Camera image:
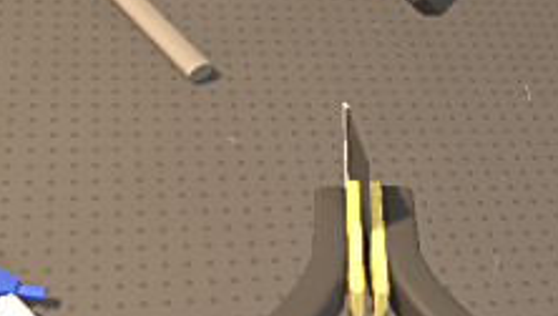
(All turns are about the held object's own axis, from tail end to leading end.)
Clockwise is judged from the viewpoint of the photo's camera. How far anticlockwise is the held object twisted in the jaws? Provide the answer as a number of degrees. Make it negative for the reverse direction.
3
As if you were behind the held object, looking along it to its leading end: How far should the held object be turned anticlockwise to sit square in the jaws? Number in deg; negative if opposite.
-3
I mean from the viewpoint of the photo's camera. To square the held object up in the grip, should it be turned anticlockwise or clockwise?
clockwise
